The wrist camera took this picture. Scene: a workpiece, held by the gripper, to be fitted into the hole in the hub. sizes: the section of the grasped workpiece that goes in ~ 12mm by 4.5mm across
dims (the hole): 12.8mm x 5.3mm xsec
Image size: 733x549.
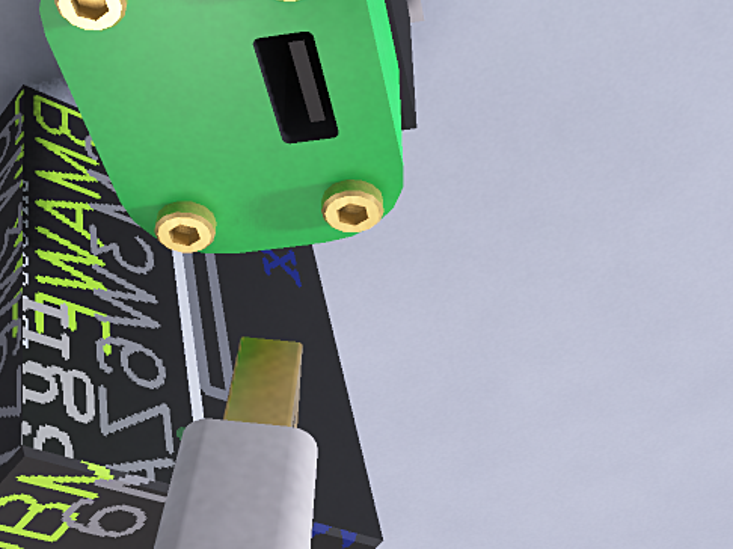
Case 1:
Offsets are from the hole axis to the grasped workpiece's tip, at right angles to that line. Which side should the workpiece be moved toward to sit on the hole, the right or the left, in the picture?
right
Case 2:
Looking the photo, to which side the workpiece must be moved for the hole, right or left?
Right
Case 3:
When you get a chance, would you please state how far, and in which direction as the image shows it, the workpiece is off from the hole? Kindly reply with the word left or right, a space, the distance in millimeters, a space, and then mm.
left 1.1 mm
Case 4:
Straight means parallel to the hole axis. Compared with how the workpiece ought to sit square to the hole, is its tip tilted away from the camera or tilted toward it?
Away from the camera
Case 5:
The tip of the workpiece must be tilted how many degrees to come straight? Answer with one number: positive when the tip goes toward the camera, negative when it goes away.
+15°
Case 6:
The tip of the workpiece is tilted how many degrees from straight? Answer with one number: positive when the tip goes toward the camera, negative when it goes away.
-15°
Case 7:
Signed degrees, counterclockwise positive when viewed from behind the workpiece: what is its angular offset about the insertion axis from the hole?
-14
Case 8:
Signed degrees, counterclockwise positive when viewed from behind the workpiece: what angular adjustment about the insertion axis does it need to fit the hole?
+14
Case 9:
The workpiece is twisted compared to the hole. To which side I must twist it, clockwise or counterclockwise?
Counterclockwise
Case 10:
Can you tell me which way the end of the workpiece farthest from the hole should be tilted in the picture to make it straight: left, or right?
Right
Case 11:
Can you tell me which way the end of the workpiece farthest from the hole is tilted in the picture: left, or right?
Left
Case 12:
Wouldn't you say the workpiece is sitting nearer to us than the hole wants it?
No
